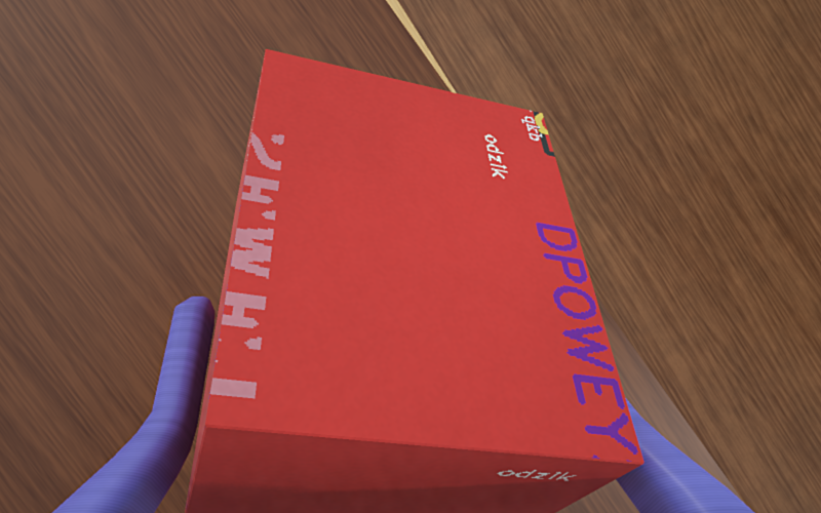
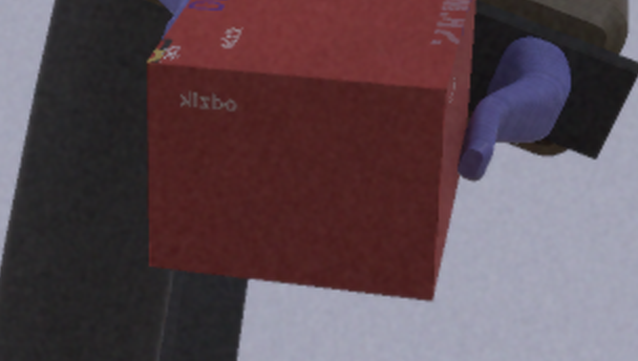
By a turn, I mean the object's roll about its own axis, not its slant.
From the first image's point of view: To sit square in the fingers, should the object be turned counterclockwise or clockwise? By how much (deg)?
18 deg counterclockwise

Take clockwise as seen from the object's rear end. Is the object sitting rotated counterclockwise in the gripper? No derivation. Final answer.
no

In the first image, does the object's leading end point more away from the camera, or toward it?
away

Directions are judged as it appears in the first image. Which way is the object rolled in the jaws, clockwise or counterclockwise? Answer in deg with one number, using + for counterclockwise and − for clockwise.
-18

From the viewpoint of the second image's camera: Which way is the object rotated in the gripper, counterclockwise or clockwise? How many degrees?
18 deg counterclockwise
